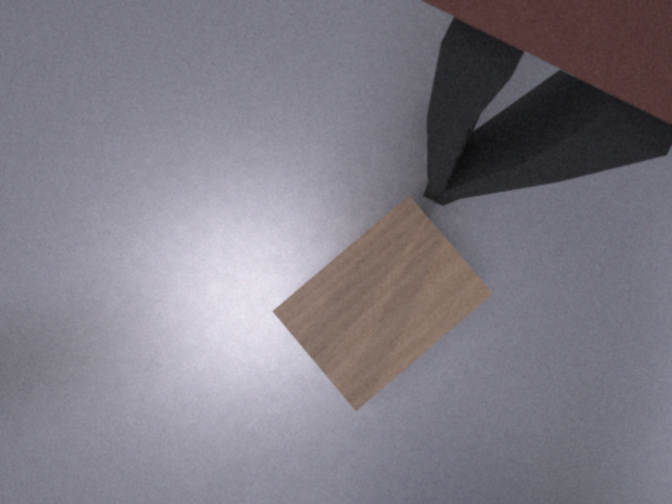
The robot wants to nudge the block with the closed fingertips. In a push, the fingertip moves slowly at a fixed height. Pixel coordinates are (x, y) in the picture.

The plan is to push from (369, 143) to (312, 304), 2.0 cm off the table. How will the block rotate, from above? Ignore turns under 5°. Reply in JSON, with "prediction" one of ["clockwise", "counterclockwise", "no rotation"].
{"prediction": "counterclockwise"}
